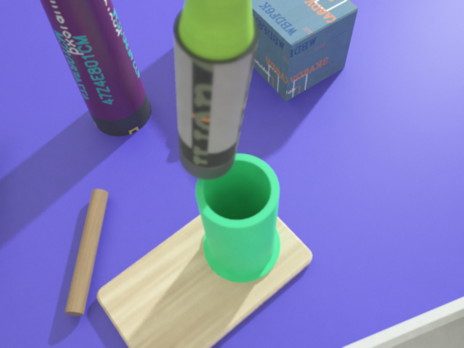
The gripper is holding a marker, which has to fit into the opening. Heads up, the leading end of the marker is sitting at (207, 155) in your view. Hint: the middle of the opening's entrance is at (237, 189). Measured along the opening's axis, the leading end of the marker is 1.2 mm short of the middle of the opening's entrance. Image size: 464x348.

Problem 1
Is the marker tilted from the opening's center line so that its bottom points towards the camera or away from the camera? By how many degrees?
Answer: away, 6.2°

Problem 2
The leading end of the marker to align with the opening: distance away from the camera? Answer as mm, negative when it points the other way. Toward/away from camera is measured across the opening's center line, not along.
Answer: -11

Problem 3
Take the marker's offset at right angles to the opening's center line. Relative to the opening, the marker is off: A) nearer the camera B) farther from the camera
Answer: B

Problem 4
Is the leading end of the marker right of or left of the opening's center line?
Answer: left

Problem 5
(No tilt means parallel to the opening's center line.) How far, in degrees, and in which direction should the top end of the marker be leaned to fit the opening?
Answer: 6.7° to the left

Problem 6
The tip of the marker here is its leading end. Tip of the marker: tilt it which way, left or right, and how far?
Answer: 6.7° to the right

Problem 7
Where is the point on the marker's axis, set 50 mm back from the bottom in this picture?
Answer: (216, 31)

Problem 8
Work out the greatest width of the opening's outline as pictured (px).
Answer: 68 px

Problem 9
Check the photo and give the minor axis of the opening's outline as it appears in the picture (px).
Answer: 60 px

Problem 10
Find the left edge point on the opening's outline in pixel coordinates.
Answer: (203, 193)

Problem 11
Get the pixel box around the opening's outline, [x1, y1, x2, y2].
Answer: [203, 160, 271, 220]

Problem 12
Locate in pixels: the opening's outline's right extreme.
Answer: (270, 184)

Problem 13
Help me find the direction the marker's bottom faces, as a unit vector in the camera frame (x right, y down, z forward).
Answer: [-0.08, 0.42, 0.91]

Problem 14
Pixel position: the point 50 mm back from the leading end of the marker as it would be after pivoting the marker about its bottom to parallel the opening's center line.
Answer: (182, 12)

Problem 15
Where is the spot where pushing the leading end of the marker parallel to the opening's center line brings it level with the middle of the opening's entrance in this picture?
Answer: (207, 158)
